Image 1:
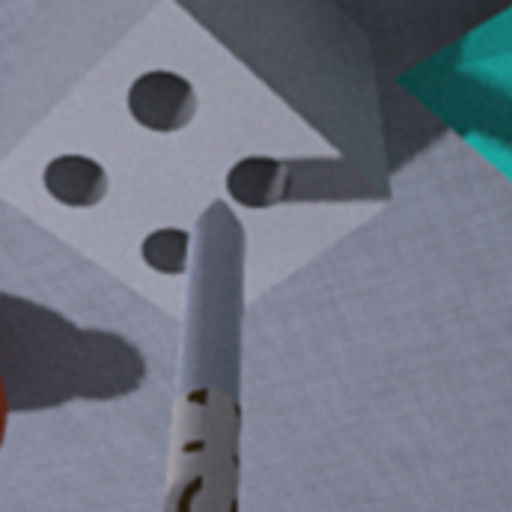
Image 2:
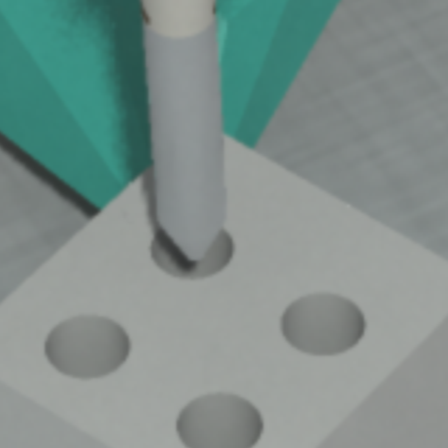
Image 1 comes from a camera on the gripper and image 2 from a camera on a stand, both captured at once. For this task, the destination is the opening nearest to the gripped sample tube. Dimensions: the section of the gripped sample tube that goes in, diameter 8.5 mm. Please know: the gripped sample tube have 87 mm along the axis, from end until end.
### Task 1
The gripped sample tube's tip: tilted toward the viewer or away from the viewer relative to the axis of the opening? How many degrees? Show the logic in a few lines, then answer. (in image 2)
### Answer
Tip at (195, 254)
30 mm back along its center line: (184, 88)
If it were straight, that would be at (191, 84)
The difference has a component of 3.2 px toward the viewer
At about 6.08 px/mm, that's 3.2 / 6.08 = 0.5 mm
Its back end leans asin(0.5 / 30) = 1° that way, so its tip points away from the viewer
Answer: 1° away

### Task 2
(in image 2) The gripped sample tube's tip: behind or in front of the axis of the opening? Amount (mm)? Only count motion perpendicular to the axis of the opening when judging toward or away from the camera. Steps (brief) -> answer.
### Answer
Image 2: tip at (195, 254), opening at (192, 248)
Image 1: tip at (219, 204), opening at (258, 182)
Let g be the gap along the axis, d the offset away from image 2's camera, and s the offset to the right in image 2
s ≈ 0.4 mm
In image 2 it looks -0.8 mm out along the axis: 0.67 g + 0.74 d = -0.8
In image 1 it looks -6.2 mm across the axis (right is positive): 0.99 d - 0.12 s = -6.2
Solving: g = 5.7 mm, d = -6.2 mm
Answer: 6.2 mm in front

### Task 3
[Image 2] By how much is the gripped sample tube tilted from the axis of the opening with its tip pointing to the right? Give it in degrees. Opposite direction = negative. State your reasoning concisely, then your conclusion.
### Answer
Tip at (195, 254)
30 mm back along its center line: (184, 88)
If it were straight, that would be at (191, 84)
The difference has a component of 7.5 px to the left
At about 8.47 px/mm, that's 7.5 / 8.47 = 0.9 mm
Its back end leans asin(0.9 / 30) = 2° that way, so its tip points to the right
Answer: 2
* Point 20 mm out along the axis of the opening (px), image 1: (259, 267)
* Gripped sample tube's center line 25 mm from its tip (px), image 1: (212, 313)
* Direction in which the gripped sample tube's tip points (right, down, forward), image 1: [0.02, -0.74, 0.67]
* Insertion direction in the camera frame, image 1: [0.01, -0.76, 0.64]
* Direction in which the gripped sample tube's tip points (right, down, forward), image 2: [-0.02, 0.63, 0.77]
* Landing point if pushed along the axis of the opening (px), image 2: (195, 285)
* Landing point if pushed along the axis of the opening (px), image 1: (219, 181)

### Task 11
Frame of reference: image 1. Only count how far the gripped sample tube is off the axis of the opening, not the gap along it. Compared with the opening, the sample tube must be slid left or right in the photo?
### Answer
Right

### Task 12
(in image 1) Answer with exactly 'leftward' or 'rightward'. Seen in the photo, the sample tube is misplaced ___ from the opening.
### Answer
leftward

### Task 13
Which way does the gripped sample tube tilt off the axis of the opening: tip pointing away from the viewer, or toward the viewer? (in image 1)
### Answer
Away

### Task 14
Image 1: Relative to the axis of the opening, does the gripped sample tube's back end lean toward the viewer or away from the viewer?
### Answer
Toward
